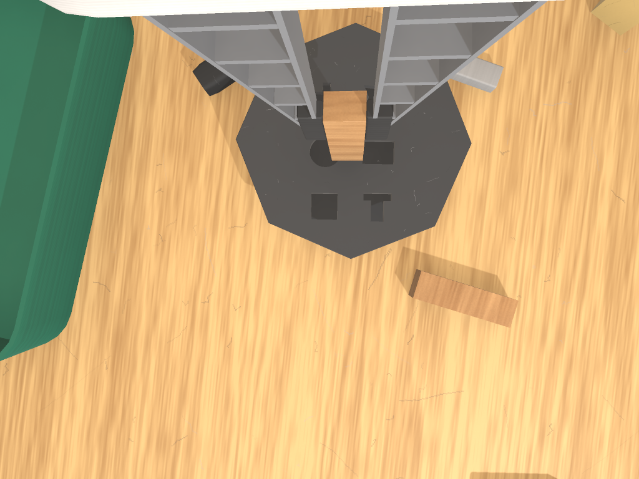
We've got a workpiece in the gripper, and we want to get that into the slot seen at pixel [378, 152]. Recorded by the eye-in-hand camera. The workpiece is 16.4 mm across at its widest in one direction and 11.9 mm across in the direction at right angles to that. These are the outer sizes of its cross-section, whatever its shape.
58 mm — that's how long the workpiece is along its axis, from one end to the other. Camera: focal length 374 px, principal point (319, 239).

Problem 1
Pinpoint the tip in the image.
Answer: (347, 149)

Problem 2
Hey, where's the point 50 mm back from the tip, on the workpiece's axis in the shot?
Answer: (345, 114)

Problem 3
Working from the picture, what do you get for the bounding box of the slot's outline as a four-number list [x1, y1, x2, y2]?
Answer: [362, 140, 394, 164]

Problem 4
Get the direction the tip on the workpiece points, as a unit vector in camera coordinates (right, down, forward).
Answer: [0.09, 0.04, 0.99]

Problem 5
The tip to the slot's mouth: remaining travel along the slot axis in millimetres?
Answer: Can't tell exactly when looking along the axis: about 0 to 20 mm. A look from the side would settle it.

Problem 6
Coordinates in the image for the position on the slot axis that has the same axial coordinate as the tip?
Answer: (379, 151)

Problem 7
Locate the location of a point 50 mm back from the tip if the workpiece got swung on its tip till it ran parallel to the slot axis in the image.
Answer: (355, 120)

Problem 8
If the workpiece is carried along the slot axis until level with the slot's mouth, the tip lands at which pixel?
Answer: (347, 150)

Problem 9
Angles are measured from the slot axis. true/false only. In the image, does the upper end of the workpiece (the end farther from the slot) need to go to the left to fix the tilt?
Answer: false

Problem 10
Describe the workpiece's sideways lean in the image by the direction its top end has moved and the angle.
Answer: Left, 5°

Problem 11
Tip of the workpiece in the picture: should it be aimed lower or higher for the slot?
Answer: higher

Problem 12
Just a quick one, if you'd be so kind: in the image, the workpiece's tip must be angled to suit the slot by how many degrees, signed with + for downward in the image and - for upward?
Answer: -3°

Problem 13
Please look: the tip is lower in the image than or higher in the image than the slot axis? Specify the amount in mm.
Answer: higher, 1 mm

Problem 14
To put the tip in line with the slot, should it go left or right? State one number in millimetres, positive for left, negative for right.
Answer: -17

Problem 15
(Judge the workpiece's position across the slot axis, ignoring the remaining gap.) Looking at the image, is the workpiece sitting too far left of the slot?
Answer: Yes
